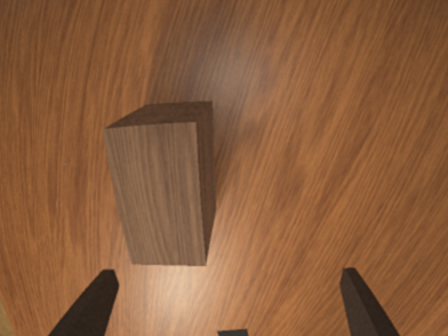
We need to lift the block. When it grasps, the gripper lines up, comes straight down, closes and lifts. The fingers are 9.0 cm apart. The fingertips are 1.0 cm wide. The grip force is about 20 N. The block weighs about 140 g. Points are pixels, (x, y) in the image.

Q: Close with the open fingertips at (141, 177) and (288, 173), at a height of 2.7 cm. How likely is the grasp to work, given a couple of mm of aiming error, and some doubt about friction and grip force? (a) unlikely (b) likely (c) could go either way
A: c
